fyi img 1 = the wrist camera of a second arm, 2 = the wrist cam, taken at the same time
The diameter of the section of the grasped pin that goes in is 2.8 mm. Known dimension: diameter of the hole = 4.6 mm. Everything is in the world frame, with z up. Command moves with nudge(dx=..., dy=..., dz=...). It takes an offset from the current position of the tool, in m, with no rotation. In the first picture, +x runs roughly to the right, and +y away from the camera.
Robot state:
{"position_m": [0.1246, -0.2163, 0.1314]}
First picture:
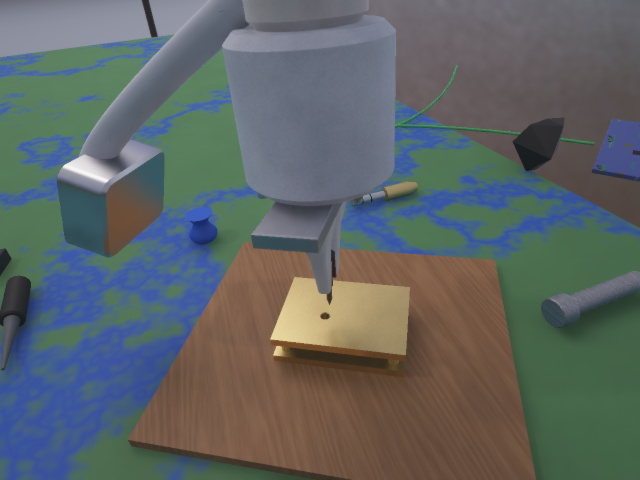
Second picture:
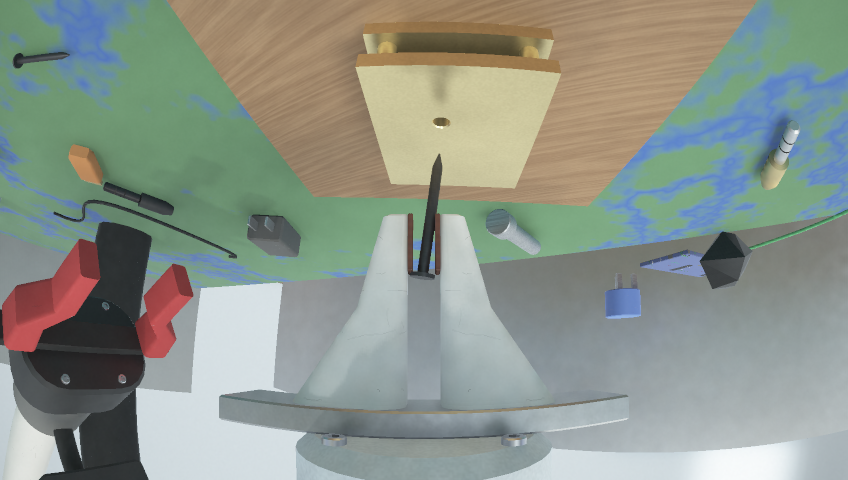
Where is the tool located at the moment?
[0.1246, -0.2163, 0.1314]
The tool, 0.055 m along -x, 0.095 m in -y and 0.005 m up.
nudge(dx=-0.0550, dy=-0.0950, dz=0.0050)
